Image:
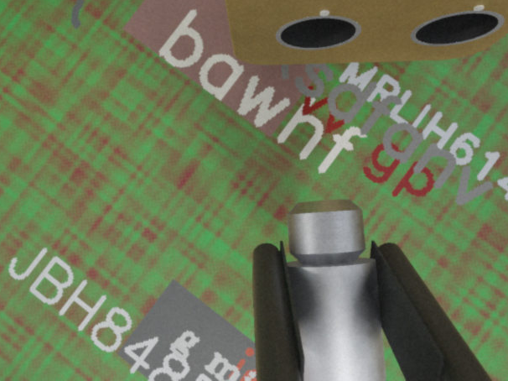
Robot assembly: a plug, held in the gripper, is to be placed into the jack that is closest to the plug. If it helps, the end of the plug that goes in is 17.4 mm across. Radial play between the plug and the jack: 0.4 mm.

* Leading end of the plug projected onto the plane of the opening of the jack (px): [317, 32]
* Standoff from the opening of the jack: 40.6 mm
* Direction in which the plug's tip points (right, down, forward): [-0.06, -0.99, 0.09]
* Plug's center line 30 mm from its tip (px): [333, 333]

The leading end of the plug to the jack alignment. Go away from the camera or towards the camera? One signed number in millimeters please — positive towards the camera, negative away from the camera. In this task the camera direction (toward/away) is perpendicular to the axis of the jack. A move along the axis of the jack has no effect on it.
-0.9

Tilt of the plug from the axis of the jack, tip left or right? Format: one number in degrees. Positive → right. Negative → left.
-3

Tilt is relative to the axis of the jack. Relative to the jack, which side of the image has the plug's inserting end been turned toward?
Left

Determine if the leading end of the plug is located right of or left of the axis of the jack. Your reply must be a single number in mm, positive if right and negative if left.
0.0
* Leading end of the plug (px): [323, 201]
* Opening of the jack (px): [317, 34]
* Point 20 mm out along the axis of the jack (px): [320, 115]
